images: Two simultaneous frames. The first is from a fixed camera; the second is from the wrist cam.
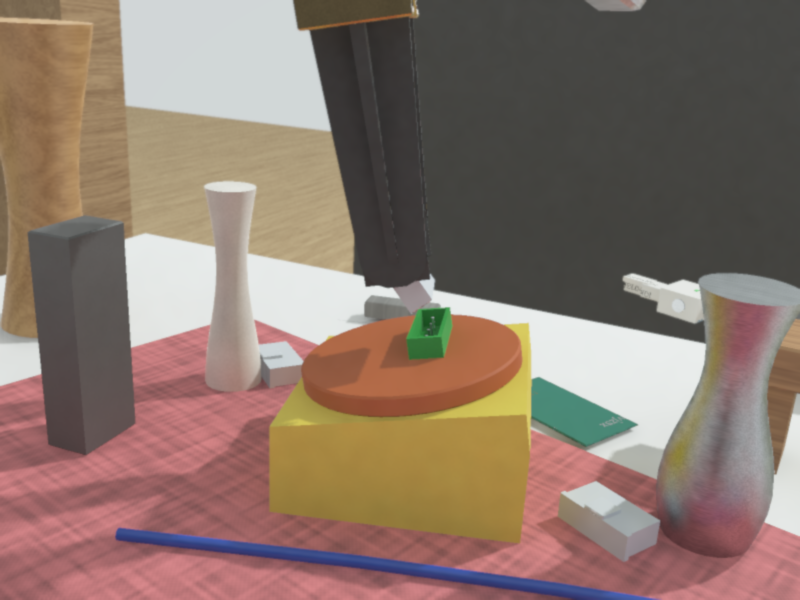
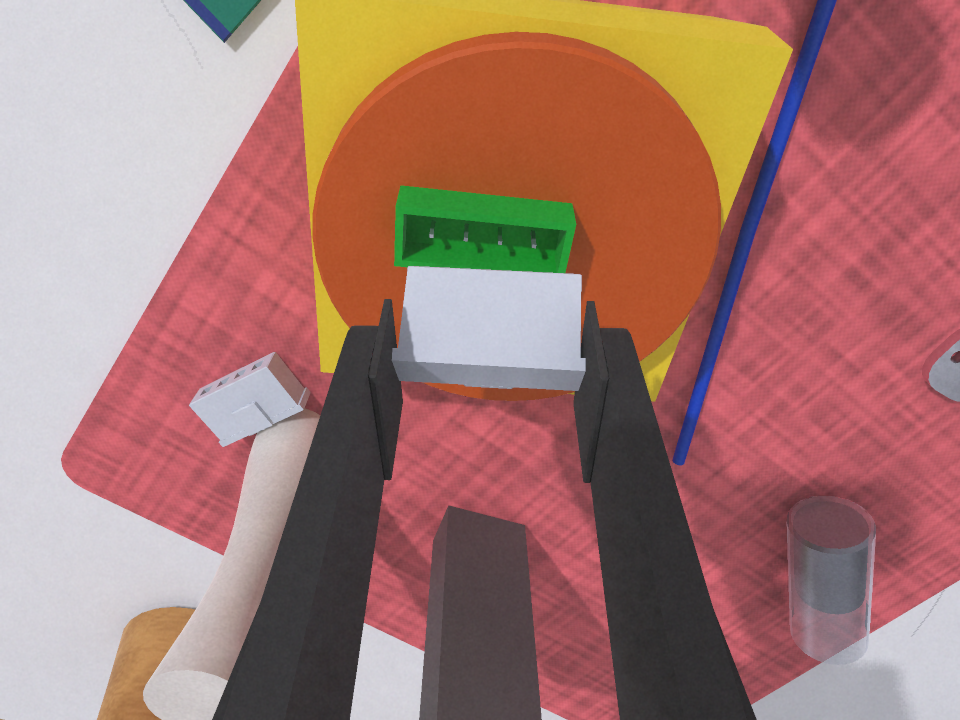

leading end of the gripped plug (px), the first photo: (423, 296)
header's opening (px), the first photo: (429, 322)
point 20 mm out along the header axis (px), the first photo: (422, 266)
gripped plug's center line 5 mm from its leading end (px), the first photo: (415, 284)
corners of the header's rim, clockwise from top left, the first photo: (421, 310), (446, 308), (437, 335), (410, 337)
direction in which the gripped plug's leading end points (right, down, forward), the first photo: [0.57, 0.80, 0.19]
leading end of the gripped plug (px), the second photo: (494, 281)
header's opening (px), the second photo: (482, 245)
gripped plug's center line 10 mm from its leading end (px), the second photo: (490, 338)
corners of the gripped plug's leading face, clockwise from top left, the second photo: (408, 264), (581, 273), (575, 298), (414, 290)
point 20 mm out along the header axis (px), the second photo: (481, 315)
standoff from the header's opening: 10.0 mm
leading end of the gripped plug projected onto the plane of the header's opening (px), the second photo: (494, 249)
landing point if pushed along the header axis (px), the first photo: (427, 324)
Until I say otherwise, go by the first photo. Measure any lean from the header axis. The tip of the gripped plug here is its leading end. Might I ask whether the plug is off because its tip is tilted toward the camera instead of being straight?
Yes
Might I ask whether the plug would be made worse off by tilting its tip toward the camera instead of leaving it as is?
Yes
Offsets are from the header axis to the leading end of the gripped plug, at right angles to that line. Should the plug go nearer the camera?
No
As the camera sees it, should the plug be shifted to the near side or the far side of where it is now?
the far side
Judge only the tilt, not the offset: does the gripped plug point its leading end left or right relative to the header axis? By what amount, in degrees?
right, 28°
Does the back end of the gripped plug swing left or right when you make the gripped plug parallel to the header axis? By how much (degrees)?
right, 28°
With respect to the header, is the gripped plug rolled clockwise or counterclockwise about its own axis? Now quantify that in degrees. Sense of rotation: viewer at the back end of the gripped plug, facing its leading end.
counterclockwise, 6°
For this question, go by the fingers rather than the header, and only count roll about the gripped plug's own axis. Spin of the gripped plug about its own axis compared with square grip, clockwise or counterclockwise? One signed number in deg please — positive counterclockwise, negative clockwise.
1
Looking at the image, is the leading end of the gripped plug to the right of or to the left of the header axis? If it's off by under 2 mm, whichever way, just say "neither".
neither
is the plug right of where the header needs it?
no
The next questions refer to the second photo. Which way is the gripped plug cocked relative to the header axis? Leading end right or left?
right
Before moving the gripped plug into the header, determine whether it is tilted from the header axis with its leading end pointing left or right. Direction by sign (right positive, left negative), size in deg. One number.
3
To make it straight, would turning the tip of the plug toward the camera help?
No
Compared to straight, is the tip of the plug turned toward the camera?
Yes
